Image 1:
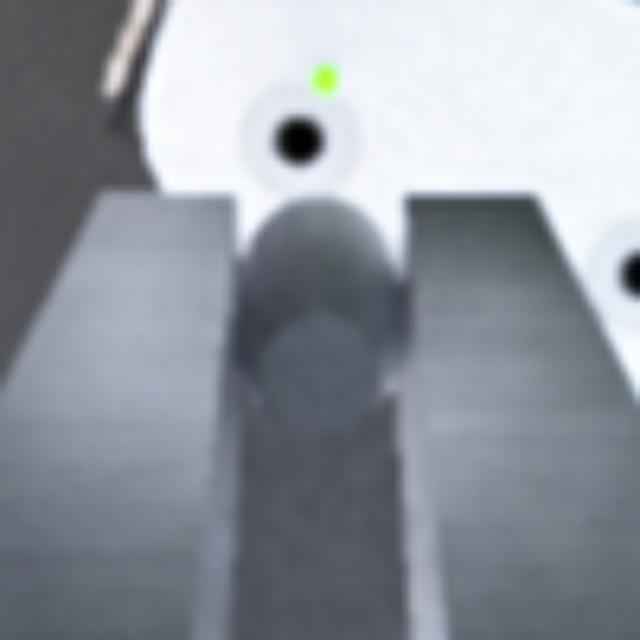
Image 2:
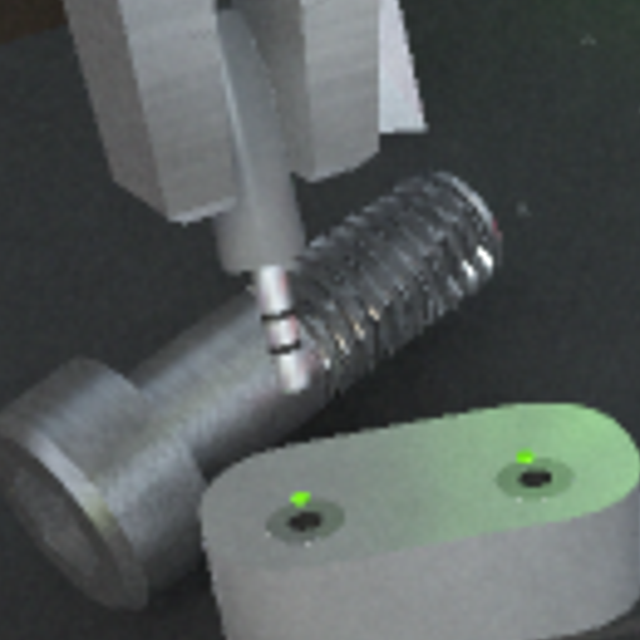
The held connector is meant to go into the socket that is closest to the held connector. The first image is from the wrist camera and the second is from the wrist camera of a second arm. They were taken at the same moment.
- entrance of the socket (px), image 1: (299, 141)
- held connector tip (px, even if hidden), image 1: (317, 226)
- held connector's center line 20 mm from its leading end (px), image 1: (319, 291)
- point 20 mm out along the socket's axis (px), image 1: (296, 243)
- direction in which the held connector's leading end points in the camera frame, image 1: [0.00, -0.03, 1.00]
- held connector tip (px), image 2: (295, 387)
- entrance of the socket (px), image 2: (305, 521)
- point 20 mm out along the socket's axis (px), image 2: (277, 356)
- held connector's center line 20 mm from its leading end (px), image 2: (251, 201)
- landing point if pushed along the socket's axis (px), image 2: (317, 518)
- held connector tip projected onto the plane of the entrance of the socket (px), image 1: (317, 146)

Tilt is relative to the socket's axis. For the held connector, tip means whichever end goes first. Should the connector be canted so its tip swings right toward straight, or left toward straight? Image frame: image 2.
Left

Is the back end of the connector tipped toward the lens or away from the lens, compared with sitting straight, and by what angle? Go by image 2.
Away from the lens, 9°

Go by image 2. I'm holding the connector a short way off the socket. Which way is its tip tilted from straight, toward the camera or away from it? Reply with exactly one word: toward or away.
toward

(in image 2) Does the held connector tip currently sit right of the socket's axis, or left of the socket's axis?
right

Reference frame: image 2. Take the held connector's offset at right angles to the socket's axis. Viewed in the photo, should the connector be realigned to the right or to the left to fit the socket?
Left

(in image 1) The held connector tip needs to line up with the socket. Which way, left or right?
left

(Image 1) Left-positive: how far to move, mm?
1.3 mm
